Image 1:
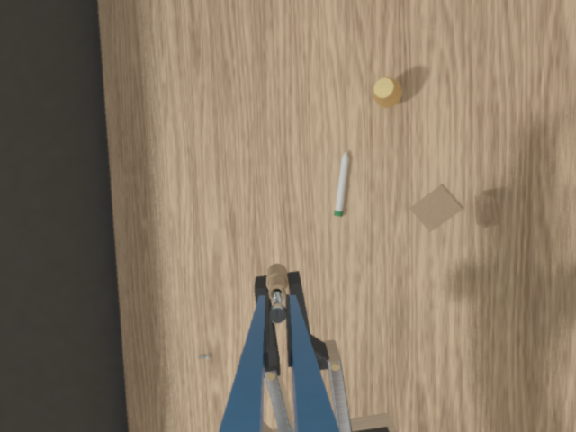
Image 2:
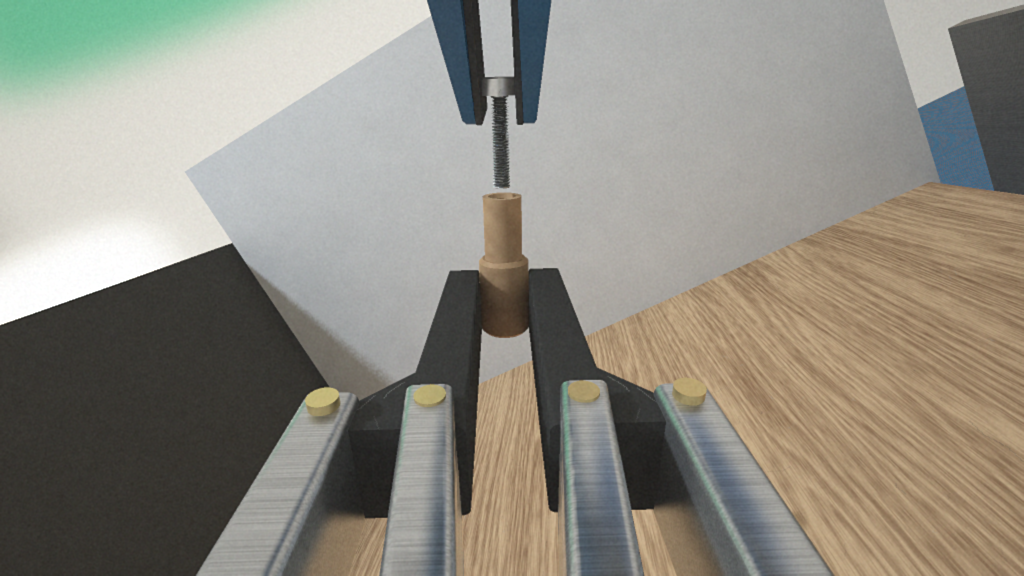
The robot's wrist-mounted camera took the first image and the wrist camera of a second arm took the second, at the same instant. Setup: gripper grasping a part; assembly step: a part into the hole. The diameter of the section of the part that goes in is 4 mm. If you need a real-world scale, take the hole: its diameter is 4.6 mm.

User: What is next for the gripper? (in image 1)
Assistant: It's lined up and straight, so slide it straight in.
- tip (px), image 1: [277, 295]
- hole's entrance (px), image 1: [277, 293]
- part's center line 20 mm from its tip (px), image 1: [277, 312]
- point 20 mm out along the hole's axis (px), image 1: [277, 310]
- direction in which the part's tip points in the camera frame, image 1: [-0.03, -0.15, 0.99]
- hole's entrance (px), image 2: [502, 196]
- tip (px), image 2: [501, 187]
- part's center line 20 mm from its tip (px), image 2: [499, 92]
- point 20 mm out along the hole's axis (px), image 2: [499, 102]
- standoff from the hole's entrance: 2.0 mm
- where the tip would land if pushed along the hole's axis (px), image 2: [502, 196]
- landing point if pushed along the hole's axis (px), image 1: [277, 293]
